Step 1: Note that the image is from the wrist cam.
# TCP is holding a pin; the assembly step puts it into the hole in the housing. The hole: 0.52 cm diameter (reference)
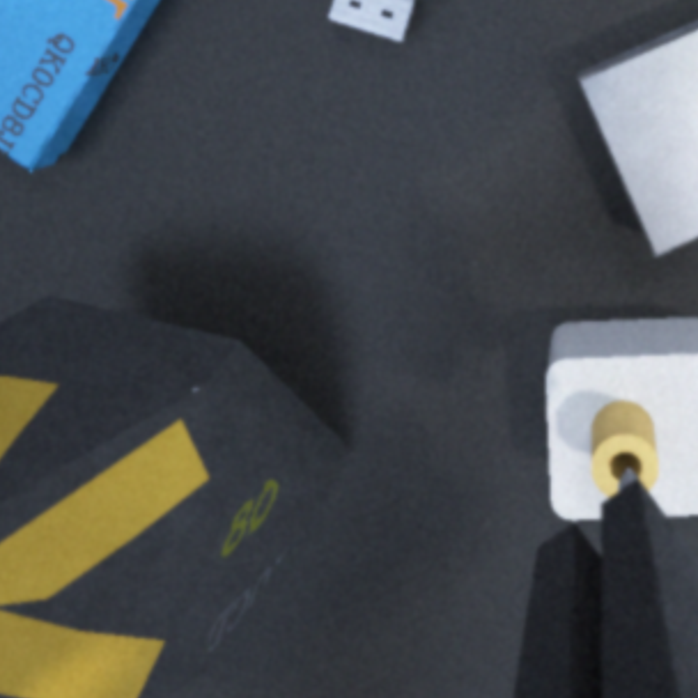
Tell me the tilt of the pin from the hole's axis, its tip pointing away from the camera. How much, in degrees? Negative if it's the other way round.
+1
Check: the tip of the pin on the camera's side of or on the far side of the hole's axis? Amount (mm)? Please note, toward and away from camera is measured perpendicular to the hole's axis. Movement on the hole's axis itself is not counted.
Camera's side, 5.2 mm
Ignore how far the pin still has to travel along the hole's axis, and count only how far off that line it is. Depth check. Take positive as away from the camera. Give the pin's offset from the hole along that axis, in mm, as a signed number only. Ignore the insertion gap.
-5.2
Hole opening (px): [625, 468]
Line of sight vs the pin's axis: 25°
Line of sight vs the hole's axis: 26°
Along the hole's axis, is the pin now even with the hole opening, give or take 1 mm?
No
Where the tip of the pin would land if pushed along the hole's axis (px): [626, 437]
